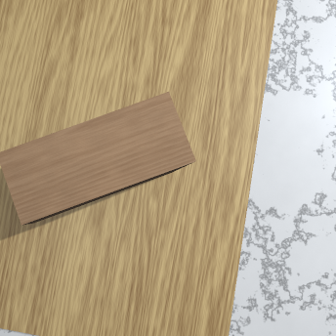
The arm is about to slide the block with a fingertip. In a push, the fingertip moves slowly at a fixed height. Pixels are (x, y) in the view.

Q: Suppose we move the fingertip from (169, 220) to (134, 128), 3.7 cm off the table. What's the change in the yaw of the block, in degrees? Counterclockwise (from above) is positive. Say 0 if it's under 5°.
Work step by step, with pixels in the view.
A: In the view, it goes mostly up.
The center of mass is at (94, 164).
The push's line passes right of the center of mass.
Pushing up, right of the center of mass, turns it counterclockwise.
Answer: 35
